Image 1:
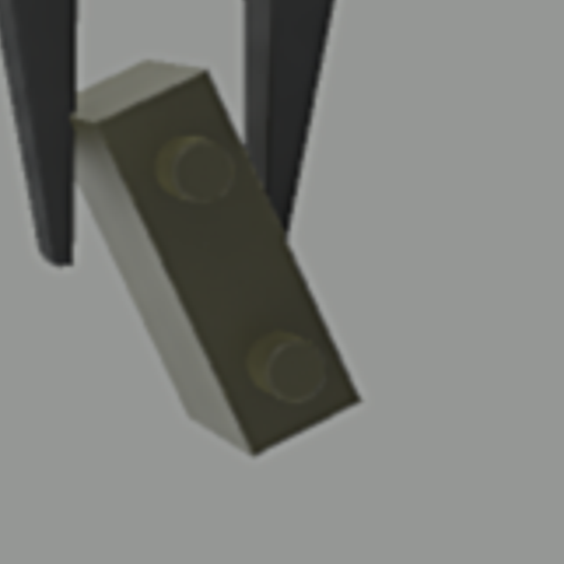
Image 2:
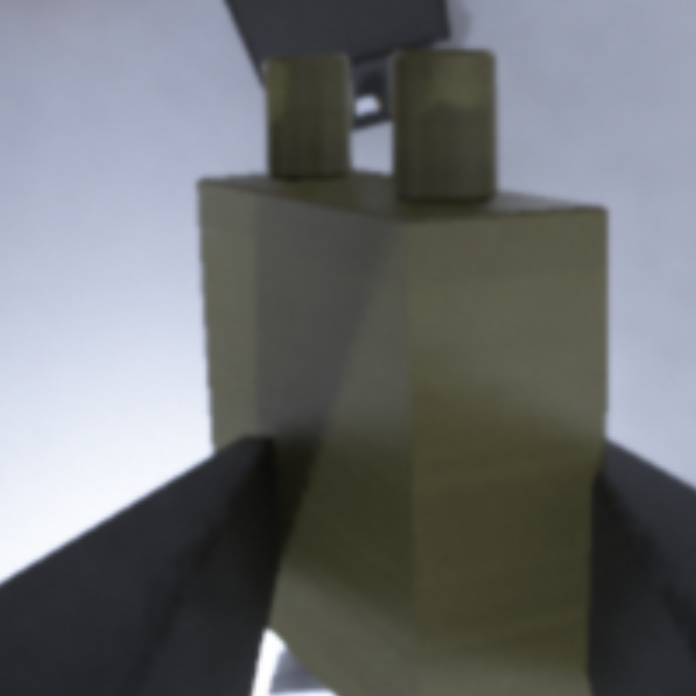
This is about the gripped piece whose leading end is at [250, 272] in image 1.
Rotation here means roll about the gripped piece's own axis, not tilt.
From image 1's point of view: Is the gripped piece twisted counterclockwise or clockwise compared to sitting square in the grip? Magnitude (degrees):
counterclockwise, 25°
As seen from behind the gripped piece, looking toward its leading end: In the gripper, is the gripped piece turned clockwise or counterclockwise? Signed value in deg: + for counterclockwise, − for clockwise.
-25
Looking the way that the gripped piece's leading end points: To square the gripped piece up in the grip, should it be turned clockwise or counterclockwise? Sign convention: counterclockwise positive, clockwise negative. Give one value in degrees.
25
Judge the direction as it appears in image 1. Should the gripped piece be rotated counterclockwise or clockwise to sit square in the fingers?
clockwise
